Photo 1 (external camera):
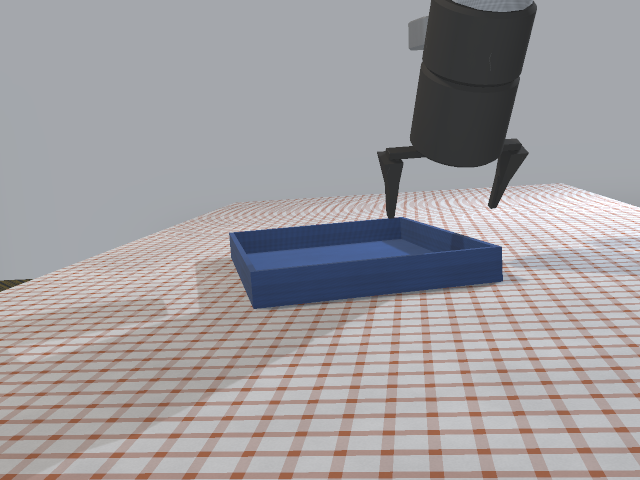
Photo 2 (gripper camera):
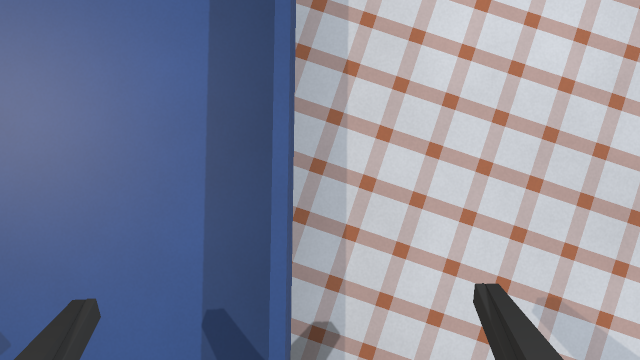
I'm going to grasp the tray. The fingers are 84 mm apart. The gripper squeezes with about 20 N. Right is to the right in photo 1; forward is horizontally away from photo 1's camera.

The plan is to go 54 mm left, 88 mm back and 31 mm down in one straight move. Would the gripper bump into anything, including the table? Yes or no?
Yes
